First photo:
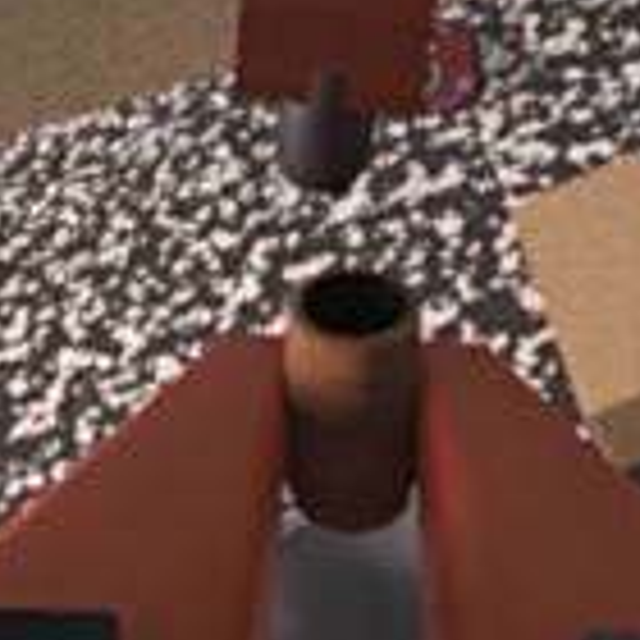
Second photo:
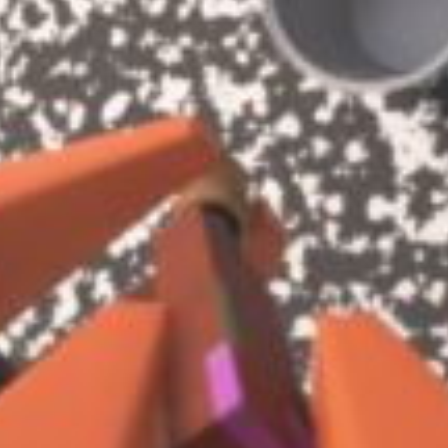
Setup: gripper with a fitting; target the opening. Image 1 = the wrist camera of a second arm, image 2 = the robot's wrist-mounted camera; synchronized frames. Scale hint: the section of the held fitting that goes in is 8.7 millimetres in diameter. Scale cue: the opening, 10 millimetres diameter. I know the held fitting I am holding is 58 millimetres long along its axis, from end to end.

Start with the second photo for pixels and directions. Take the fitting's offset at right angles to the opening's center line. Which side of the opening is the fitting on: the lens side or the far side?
the lens side

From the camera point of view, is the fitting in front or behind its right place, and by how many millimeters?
In front, 4.1 mm

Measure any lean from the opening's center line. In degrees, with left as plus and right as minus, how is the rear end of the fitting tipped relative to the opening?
-8°

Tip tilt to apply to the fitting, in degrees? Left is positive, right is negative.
-8°
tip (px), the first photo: (318, 179)
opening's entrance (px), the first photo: (354, 303)
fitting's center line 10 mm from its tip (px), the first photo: (330, 74)
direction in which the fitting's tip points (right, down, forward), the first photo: [-0.10, 0.94, 0.33]
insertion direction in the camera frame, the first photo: [0.00, 0.90, 0.43]
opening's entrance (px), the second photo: (210, 231)
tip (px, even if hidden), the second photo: (205, 235)
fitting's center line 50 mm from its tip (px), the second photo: (247, 434)
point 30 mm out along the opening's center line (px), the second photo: (198, 319)
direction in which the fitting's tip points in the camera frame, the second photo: [-0.08, -0.26, 0.96]
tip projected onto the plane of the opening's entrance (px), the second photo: (209, 207)
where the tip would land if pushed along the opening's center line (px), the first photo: (318, 286)

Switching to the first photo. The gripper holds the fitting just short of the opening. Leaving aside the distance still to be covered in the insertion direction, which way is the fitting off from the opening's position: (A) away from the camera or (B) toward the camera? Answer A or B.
A

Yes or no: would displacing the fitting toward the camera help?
Yes
